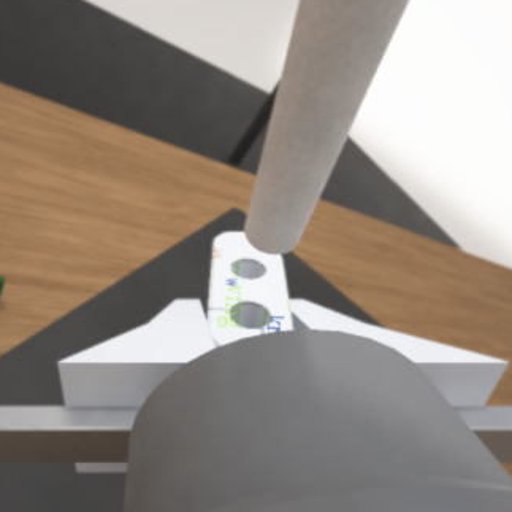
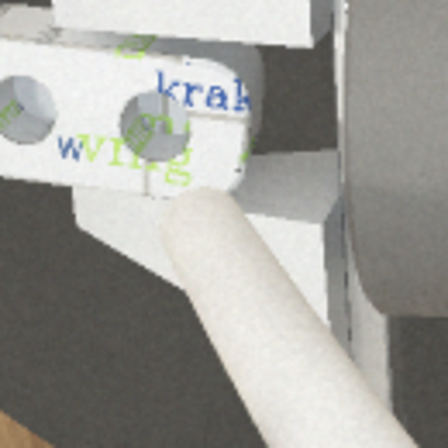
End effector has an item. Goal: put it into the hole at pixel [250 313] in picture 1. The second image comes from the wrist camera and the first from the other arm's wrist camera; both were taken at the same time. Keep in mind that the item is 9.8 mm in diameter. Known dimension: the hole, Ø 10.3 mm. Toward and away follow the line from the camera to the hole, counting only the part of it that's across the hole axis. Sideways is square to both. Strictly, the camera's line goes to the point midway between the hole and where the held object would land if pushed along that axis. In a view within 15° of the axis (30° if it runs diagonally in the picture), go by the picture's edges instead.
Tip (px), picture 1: (271, 231)
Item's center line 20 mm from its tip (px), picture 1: (303, 141)
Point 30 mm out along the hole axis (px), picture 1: (267, 206)
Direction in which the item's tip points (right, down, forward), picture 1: [0.04, 0.48, 0.87]
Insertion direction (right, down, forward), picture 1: [0.02, 0.78, 0.63]
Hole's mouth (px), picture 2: (154, 128)
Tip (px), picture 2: (201, 227)
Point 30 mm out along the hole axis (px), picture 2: (103, 209)
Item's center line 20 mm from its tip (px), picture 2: (247, 303)
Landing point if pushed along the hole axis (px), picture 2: (236, 139)
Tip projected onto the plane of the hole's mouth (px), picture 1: (250, 348)

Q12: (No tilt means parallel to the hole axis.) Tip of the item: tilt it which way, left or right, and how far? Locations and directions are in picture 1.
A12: 5° to the right

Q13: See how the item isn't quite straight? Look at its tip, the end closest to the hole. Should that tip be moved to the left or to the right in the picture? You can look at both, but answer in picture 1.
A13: Right

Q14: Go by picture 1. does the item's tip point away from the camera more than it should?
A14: yes

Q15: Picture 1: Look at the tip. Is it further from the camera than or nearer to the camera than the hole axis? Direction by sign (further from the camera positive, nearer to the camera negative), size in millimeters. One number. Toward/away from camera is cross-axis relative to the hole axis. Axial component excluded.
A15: -11

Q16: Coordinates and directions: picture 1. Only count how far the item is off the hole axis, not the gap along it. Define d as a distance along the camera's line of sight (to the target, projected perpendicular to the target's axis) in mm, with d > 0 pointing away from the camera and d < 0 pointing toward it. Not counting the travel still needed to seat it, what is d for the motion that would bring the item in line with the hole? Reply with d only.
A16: 11
